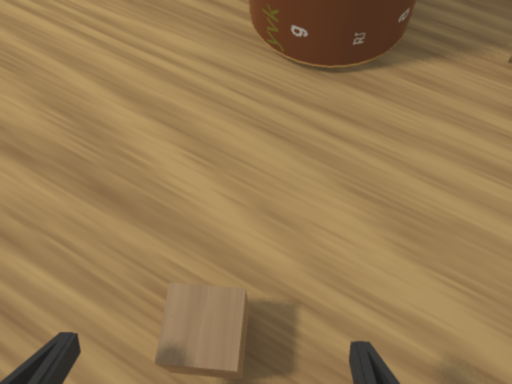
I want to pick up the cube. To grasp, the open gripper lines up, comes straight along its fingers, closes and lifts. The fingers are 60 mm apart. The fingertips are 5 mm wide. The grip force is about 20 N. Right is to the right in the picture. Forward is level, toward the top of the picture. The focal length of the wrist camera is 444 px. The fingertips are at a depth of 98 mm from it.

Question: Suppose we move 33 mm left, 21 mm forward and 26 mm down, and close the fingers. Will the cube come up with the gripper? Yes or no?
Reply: No
